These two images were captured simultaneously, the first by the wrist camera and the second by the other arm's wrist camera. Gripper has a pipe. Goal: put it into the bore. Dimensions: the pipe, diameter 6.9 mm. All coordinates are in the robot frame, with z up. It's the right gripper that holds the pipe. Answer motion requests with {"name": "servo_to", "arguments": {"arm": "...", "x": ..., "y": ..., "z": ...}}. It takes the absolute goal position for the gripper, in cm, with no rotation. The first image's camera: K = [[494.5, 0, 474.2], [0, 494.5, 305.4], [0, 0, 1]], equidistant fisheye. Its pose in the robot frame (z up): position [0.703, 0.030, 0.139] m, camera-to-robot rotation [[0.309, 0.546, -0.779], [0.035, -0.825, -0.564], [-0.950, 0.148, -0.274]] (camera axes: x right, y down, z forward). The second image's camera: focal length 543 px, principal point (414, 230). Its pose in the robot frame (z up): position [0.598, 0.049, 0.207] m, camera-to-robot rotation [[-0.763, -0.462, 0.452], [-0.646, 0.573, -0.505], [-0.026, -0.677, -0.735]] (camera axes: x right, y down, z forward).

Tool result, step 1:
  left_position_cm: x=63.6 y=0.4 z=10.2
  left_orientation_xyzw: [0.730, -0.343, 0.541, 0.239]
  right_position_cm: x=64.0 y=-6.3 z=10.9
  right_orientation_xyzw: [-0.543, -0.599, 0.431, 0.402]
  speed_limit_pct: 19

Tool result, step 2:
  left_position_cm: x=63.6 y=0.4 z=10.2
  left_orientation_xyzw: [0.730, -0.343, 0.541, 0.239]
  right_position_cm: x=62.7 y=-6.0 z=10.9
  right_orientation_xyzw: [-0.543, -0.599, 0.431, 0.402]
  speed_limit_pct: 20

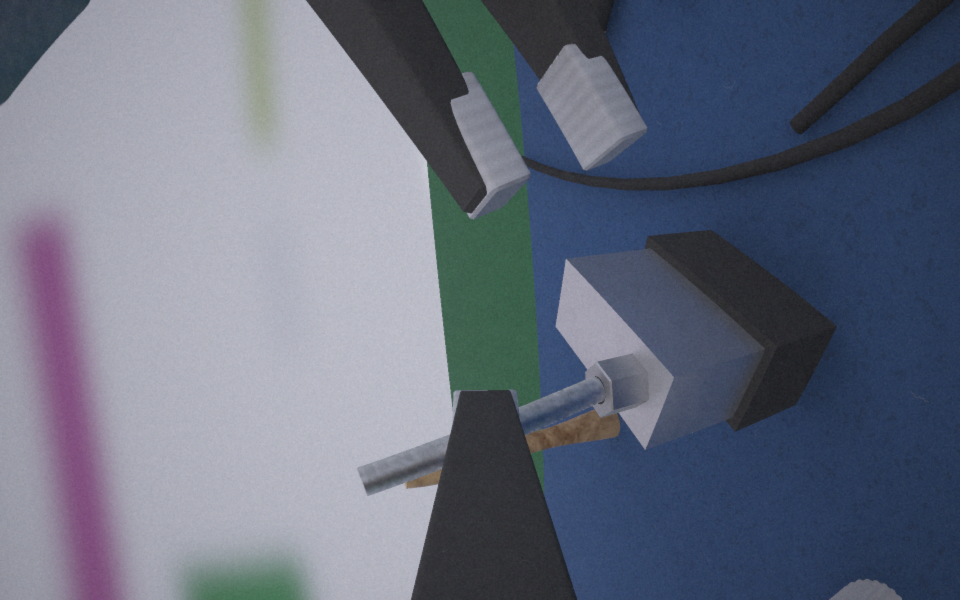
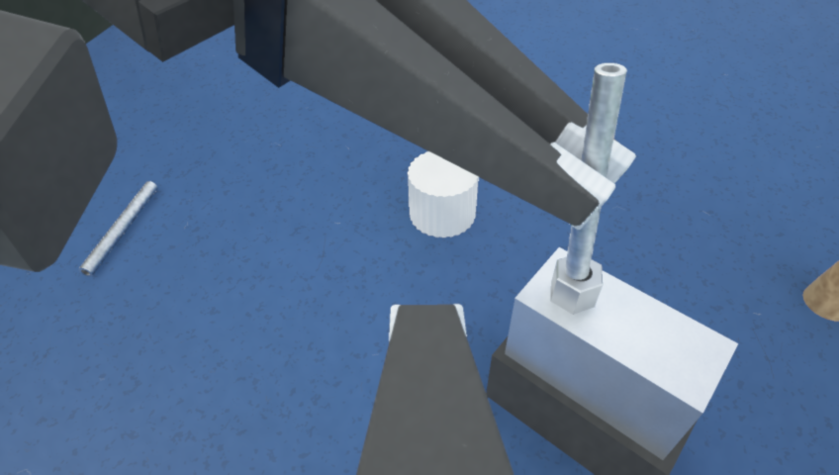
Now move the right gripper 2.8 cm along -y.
{"name": "servo_to", "arguments": {"arm": "right", "x": 62.7, "y": -8.8, "z": 10.9}}
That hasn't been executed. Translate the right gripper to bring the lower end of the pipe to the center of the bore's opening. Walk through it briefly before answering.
Now at x=62.7 y=-6.0 z=10.9
Move by x=-0.1 y=-0.1 z=-0.1
x: 62.7 - 0.1 = 62.6
y: -6.0 - 0.1 = -6.1
z: 10.9 - 0.1 = 10.8
So: {"name": "servo_to", "arguments": {"arm": "right", "x": 62.6, "y": -6.1, "z": 10.8}}
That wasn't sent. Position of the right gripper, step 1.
x=64.0 y=-6.3 z=10.9
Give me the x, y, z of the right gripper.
x=62.7 y=-6.0 z=10.9
